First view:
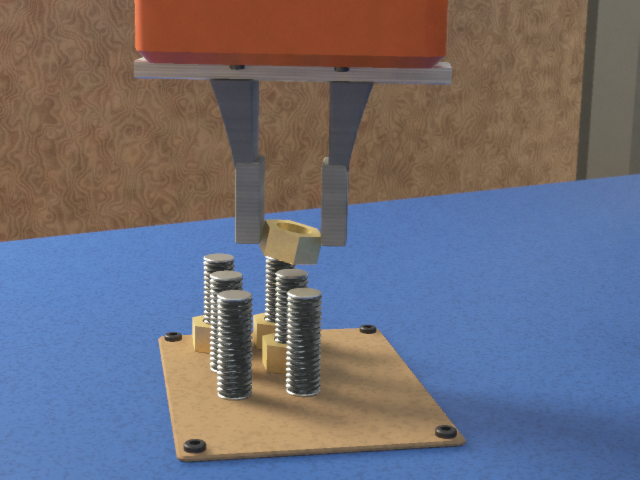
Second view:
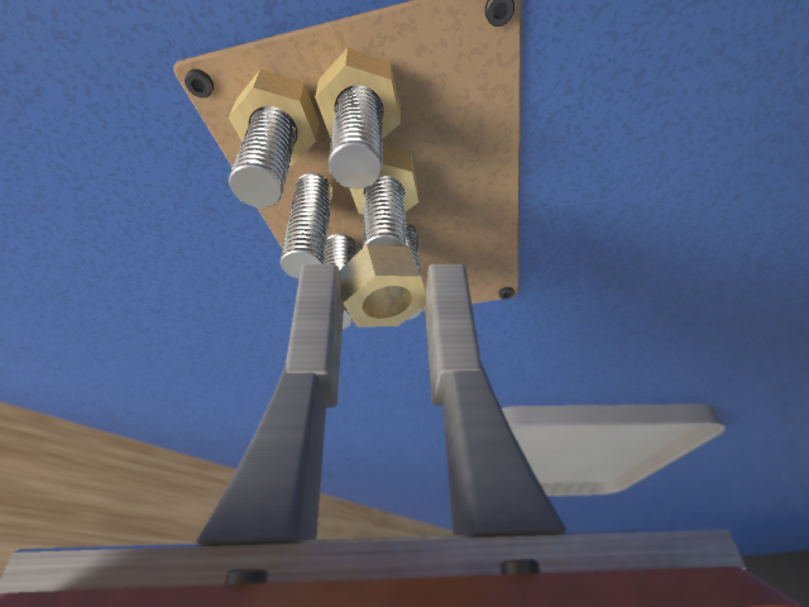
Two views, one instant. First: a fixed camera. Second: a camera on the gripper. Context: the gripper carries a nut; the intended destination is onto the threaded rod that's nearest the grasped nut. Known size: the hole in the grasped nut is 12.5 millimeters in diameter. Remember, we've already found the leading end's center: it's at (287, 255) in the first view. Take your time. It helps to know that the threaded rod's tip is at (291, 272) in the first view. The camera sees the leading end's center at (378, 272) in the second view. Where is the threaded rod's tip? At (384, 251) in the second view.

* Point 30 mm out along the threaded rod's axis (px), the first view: (292, 189)
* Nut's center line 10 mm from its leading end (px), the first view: (293, 228)
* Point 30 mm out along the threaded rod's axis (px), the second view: (385, 347)
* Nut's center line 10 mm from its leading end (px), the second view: (387, 302)
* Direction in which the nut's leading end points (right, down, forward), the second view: [-0.24, -0.77, 0.59]
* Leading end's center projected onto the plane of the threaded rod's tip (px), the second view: (378, 254)
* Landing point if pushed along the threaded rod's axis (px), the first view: (287, 273)

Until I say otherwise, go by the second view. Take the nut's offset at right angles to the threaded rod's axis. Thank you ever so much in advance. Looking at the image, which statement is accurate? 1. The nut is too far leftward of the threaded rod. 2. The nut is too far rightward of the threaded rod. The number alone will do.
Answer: 1

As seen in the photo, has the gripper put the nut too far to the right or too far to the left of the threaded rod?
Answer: It has put it too far to the left.

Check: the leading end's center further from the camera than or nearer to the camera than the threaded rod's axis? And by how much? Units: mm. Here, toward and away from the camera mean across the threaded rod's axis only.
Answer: 1.2 mm further

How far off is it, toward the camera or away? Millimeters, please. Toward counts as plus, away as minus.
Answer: -1.2 mm

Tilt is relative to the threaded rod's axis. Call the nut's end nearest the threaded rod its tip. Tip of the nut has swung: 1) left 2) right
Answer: 1

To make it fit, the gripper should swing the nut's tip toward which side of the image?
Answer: Right

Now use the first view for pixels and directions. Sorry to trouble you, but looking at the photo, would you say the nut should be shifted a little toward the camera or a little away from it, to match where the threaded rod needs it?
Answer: away

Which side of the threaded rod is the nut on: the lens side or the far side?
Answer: the lens side
